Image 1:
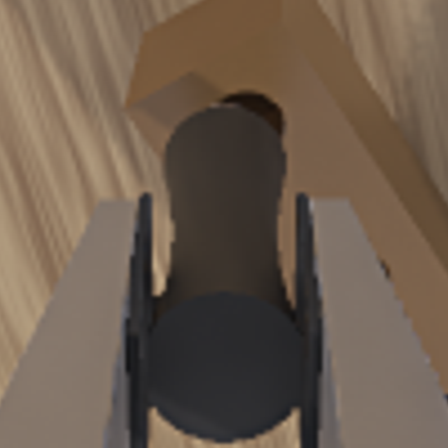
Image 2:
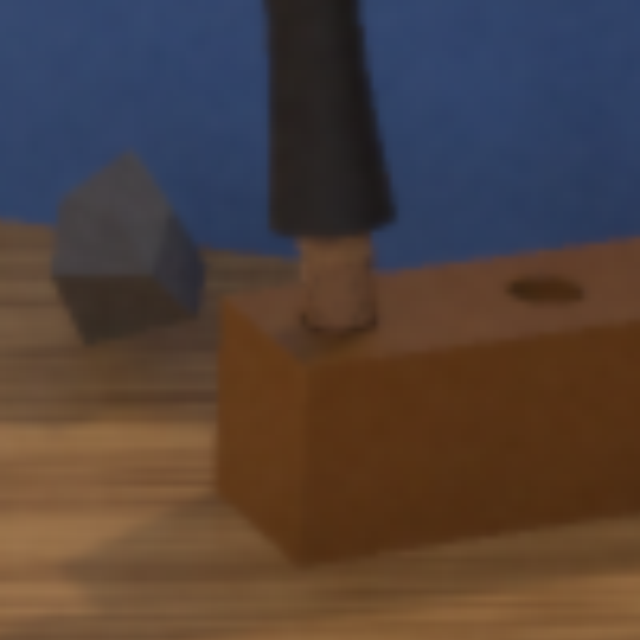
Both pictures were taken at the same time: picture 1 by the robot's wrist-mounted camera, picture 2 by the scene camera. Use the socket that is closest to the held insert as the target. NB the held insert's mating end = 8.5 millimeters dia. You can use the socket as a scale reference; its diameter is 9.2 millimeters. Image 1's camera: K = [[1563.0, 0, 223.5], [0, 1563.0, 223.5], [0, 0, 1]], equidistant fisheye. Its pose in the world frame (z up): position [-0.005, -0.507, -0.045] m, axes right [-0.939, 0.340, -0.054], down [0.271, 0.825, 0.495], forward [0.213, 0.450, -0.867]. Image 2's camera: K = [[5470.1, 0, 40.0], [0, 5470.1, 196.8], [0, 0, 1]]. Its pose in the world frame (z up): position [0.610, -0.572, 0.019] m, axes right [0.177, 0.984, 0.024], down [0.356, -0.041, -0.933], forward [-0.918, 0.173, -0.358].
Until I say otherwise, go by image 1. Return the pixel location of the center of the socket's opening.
(247, 125)
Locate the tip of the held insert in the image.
(224, 134)
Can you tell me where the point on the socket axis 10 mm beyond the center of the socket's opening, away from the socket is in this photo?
(244, 161)
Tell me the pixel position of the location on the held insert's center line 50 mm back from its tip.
(224, 295)
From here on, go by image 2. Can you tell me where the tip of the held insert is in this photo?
(342, 317)
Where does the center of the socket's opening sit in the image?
(339, 318)
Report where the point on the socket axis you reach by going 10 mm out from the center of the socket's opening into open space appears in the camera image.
(343, 239)
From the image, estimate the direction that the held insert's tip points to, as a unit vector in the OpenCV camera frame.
[0.11, 0.95, 0.28]
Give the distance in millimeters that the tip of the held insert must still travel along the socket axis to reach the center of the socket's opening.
1.2 mm
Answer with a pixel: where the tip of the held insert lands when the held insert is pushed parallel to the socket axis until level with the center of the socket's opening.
(342, 327)
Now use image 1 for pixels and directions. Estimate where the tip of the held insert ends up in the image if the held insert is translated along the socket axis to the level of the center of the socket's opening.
(225, 129)
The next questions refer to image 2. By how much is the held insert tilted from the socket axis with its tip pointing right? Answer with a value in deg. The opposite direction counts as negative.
8
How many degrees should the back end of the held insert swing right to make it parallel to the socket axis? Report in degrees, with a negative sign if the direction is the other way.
8
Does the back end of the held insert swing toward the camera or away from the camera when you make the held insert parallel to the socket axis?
toward
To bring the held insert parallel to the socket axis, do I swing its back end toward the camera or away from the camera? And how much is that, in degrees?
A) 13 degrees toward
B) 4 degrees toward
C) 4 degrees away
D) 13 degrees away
B
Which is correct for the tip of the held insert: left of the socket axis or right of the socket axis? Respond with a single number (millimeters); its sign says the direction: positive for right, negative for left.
0.4
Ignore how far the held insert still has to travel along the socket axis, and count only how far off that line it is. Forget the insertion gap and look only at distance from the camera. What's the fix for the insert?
Move it away from the camera.
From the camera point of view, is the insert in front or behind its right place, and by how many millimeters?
In front, 2.9 mm
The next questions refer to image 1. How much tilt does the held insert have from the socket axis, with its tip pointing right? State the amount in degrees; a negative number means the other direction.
-2
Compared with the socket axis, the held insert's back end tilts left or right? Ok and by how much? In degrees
right, 2 degrees
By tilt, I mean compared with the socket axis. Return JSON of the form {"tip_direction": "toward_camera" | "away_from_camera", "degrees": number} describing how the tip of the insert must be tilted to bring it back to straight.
{"tip_direction": "toward_camera", "degrees": 8}
